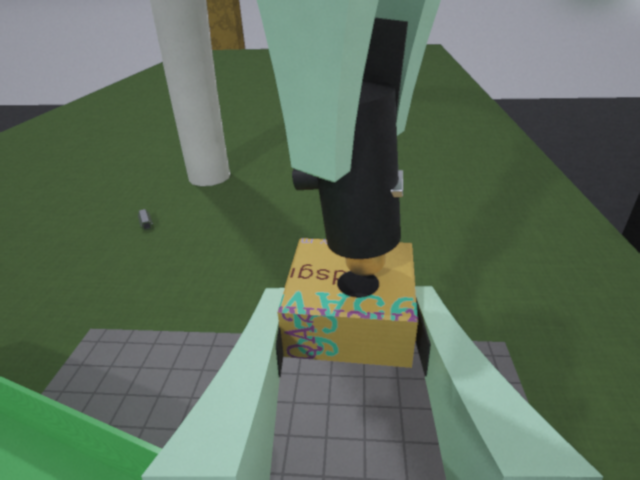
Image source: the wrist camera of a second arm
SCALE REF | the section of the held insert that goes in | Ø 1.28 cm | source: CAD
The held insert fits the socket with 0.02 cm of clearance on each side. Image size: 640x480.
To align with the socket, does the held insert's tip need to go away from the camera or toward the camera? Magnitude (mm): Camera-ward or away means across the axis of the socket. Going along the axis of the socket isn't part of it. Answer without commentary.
toward, 4.2 mm
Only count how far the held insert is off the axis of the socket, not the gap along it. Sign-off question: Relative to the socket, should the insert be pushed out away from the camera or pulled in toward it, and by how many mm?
In toward the camera, 4.2 mm
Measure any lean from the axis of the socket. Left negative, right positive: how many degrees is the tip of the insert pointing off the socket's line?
6°
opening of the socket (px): (358, 283)
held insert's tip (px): (365, 264)
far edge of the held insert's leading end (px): (366, 254)
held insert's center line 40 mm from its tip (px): (354, 145)
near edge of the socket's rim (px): (357, 297)
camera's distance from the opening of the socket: 13.3 cm
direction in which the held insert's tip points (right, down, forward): [0.14, 0.84, 0.53]
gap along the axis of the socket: 4.3 mm
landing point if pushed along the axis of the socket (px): (365, 274)
